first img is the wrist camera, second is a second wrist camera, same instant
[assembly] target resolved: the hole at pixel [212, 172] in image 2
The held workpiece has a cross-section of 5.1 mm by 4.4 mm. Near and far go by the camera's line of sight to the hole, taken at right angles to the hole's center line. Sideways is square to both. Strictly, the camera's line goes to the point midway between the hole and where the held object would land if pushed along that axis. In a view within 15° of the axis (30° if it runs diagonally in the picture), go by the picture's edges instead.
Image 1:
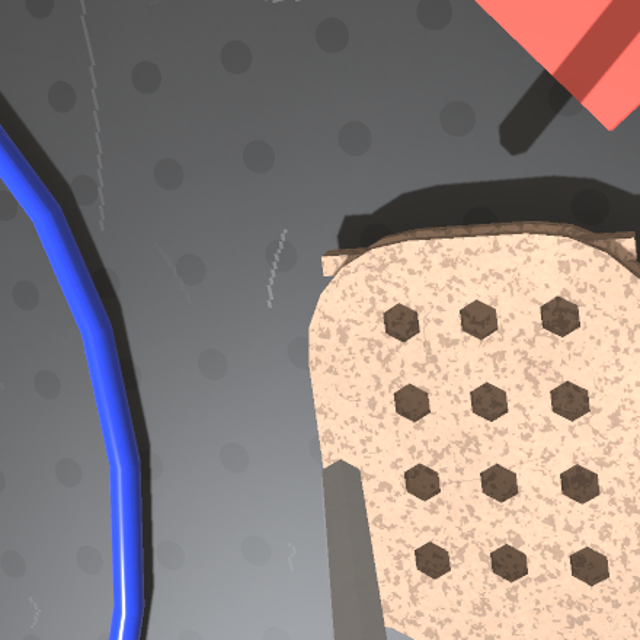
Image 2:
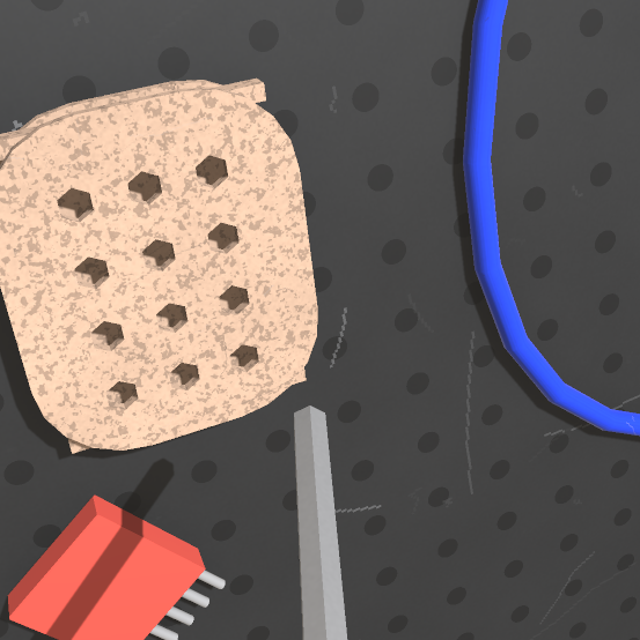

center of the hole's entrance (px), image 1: (432, 560)
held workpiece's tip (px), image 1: (340, 479)
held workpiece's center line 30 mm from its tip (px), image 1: (356, 615)
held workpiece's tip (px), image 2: (309, 418)
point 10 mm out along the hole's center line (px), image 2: (229, 190)
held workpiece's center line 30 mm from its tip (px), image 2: (321, 586)
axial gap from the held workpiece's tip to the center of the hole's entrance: 33.3 mm
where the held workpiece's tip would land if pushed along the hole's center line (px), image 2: (241, 317)
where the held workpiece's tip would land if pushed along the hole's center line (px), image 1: (403, 378)
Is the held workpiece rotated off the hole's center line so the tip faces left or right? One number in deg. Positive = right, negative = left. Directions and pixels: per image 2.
+19
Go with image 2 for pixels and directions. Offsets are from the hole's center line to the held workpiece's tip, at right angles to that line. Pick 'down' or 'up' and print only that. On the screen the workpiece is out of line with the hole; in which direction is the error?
down
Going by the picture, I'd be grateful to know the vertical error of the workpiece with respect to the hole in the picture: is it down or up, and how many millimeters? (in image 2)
Down, 27.4 mm
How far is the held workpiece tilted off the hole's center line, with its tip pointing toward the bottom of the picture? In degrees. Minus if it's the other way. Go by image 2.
-3
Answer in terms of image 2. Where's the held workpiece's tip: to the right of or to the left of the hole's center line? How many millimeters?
right, 4.7 mm
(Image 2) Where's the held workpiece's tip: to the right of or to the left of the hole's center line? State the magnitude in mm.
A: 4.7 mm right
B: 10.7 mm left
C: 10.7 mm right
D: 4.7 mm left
A
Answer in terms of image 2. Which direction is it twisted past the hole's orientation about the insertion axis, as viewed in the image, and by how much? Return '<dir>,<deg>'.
clockwise,8
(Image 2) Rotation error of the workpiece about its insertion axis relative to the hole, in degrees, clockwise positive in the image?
+8
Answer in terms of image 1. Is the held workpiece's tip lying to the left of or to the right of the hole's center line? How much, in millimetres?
left, 14.9 mm
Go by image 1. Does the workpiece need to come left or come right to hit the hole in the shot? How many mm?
Right, 14.9 mm
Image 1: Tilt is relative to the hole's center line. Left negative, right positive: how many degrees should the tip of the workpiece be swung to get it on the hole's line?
16°
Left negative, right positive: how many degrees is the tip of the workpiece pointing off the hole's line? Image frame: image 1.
-16°
